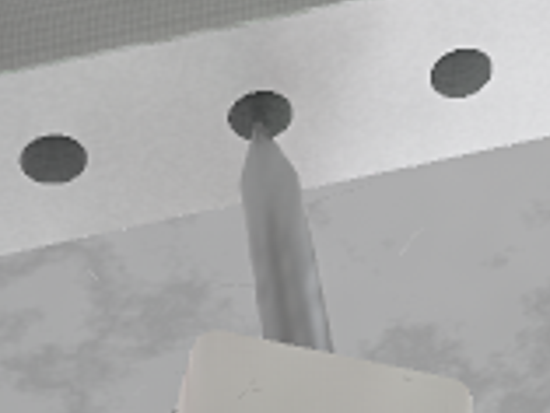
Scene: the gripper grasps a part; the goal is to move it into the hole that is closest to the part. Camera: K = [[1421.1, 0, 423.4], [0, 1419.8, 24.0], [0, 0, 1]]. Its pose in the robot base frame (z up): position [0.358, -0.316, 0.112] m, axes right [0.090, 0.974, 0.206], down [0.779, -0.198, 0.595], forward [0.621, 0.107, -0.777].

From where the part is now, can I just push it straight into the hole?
Yes. It's lined up and straight, so slide it straight in.
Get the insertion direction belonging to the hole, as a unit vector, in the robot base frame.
[0.00, 0.00, -1.00]
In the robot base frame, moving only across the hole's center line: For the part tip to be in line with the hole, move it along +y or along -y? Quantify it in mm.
0.4 mm +y
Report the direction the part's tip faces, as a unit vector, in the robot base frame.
[0.00, 0.00, -1.00]
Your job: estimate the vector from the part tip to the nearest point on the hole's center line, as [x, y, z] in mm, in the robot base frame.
[0.0, 0.4, 0.0]
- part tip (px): x=258, y=124
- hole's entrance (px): x=260, y=116
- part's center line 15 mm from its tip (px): x=277, y=227
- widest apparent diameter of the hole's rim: 65 px
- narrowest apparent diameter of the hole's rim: 49 px
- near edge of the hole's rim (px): x=256, y=91
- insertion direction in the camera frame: [-0.21, -0.60, 0.78]
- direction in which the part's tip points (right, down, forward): [-0.21, -0.60, 0.78]
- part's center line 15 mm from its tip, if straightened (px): x=277, y=227
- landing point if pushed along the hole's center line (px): x=257, y=116
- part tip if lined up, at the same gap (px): x=262, y=123
